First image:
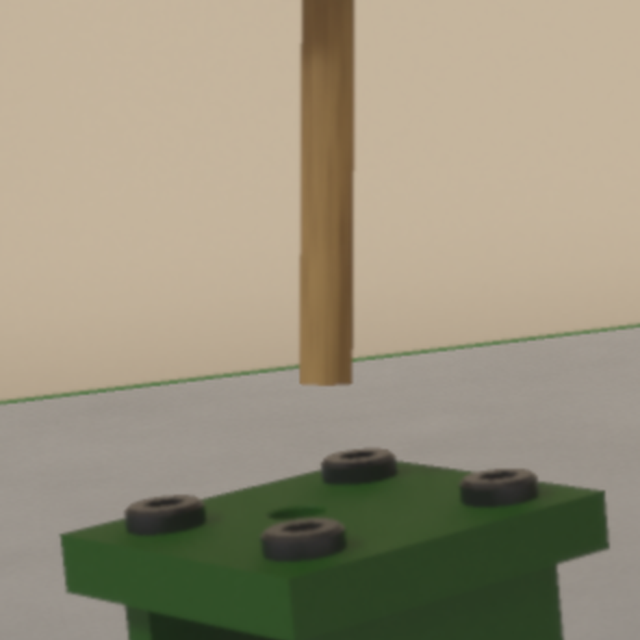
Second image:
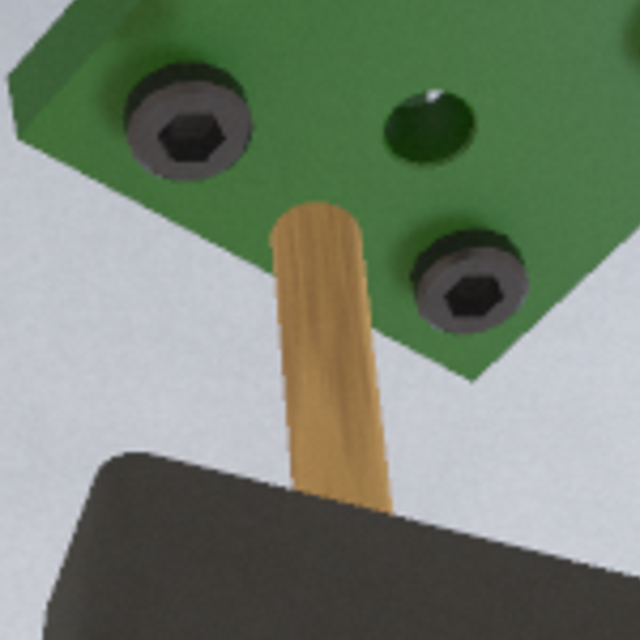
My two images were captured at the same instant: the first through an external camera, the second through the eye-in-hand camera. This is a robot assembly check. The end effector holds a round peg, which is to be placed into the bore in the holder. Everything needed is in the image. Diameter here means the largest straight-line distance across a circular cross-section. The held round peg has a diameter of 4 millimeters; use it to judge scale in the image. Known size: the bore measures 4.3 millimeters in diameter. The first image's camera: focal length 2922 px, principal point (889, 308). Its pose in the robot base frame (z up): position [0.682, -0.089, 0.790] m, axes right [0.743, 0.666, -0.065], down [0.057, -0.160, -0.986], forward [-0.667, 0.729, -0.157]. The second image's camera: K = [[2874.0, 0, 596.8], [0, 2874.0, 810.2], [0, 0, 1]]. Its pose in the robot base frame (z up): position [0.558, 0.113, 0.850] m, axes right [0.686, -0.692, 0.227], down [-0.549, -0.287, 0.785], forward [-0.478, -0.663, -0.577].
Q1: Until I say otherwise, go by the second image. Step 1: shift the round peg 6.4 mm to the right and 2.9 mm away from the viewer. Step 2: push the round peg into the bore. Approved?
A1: No. Tilt the round peg's rear end 5 deg to the right and 6 deg away from the viewer, pivoting on its tip. Then make that move, and guide it straight in.
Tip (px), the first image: (326, 383)
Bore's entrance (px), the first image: (297, 512)
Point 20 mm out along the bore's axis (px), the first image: (270, 246)
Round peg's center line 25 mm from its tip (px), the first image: (327, 54)
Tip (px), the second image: (316, 239)
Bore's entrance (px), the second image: (429, 130)
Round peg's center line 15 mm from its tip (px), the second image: (338, 462)
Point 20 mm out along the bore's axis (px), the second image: (518, 429)
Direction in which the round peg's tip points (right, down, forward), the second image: [-0.13, -0.75, 0.65]
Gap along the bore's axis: 8.4 mm
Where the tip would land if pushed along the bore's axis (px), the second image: (285, 118)
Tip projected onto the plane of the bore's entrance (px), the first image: (336, 490)

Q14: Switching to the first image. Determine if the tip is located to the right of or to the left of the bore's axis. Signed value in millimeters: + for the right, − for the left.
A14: 3.0

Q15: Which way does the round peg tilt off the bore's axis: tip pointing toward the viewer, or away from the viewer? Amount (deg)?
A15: Toward, 5 deg
